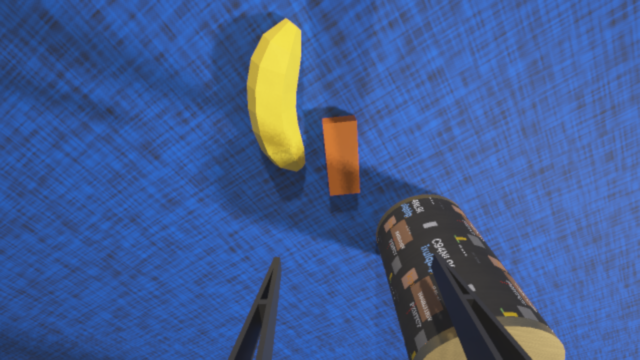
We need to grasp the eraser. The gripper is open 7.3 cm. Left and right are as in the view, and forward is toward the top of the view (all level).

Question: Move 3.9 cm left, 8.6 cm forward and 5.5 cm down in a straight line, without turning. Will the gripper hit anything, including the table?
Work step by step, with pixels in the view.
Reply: Path of the gripper's tip: (356, 262) to (276, 55)
Height above the table: 8.8 cm to 3.2 cm
Nothing is in the way.
Answer: No.
